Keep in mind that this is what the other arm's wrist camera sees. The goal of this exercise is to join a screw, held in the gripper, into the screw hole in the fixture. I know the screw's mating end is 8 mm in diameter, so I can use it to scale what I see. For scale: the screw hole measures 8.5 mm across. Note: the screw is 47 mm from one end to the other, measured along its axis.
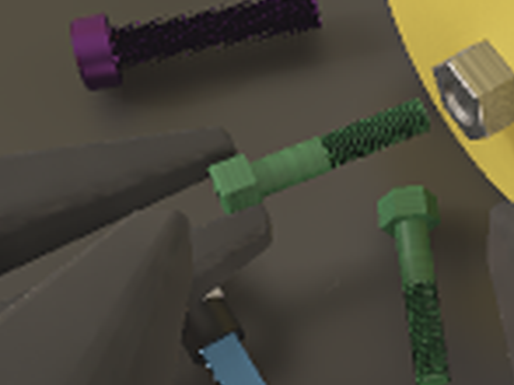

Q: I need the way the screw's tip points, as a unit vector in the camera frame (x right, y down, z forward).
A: [0.92, -0.37, 0.14]
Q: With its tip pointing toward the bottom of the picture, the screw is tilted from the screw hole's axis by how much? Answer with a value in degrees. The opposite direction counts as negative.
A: +8
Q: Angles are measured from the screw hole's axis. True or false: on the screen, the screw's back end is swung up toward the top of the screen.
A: True
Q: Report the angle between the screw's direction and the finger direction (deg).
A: 2°
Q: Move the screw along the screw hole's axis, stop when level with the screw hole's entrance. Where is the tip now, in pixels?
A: (452, 98)
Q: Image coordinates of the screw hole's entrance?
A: (458, 102)
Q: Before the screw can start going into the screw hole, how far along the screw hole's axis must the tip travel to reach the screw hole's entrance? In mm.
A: 8 mm
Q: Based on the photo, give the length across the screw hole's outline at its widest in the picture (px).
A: 40 px
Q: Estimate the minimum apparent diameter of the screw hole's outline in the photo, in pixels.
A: 14 px
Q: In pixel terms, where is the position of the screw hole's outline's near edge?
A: (464, 99)
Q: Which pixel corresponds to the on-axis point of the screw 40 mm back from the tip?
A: (249, 183)
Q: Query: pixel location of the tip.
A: (423, 114)
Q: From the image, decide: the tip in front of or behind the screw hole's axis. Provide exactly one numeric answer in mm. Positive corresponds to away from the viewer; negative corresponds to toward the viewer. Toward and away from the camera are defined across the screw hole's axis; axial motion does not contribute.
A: +2
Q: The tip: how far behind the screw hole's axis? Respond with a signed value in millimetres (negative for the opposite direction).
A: +2
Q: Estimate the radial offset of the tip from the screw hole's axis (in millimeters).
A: 2 mm
